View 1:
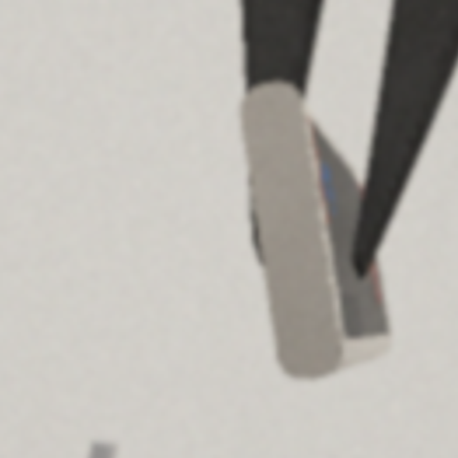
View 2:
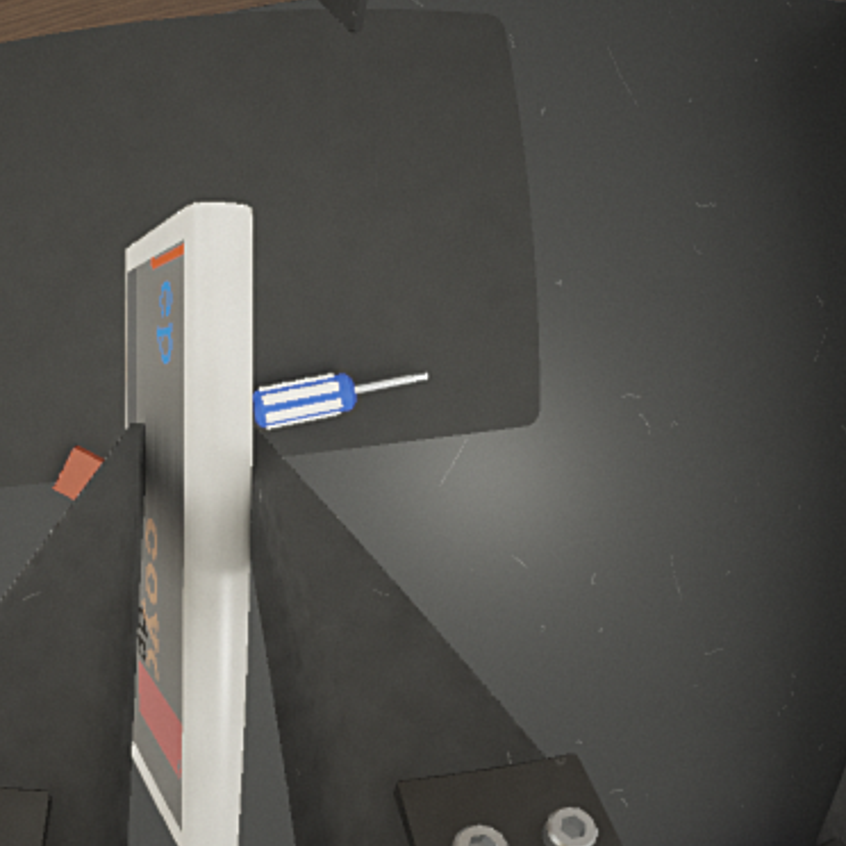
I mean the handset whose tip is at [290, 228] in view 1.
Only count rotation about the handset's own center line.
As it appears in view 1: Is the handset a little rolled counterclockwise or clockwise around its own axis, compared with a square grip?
counterclockwise
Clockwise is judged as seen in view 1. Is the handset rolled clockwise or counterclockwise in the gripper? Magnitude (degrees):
17° counterclockwise
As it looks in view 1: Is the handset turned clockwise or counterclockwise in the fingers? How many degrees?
17° counterclockwise
